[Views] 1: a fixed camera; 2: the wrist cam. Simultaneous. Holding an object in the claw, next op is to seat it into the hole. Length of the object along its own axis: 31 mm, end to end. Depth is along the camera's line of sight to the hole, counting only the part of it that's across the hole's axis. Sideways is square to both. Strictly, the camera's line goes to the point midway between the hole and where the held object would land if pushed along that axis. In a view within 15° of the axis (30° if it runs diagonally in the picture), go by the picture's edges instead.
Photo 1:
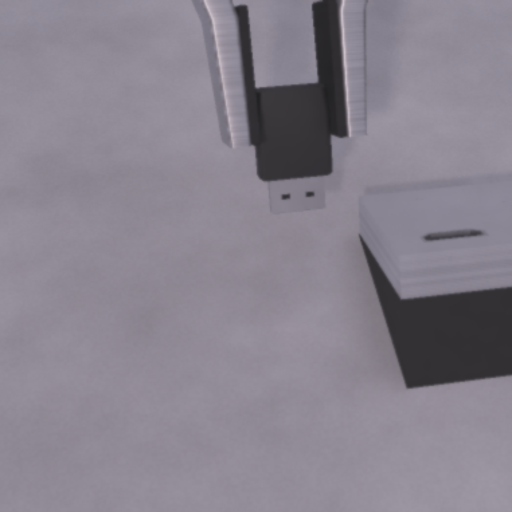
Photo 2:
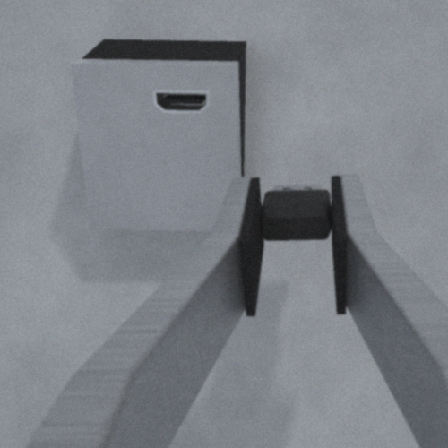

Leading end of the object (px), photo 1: [297, 209]
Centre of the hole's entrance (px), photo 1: [453, 234]
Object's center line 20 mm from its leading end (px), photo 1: [292, 132]
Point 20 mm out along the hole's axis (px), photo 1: [451, 153]
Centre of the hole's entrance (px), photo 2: [181, 101]
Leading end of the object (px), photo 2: [298, 191]
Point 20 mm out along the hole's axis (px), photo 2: [166, 114]
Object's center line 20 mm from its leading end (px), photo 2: [296, 213]
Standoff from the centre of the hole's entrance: 2.4 mm
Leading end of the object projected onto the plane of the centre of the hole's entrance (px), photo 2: [298, 189]
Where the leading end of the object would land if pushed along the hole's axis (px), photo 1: [297, 217]
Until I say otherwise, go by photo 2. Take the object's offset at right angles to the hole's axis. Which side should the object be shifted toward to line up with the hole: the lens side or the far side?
the lens side
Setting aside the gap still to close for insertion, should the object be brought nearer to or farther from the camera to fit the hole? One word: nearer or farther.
nearer
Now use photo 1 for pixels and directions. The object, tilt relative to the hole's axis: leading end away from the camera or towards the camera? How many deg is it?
1 degree away
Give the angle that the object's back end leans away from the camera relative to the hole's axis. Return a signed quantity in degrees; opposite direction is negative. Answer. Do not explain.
-1
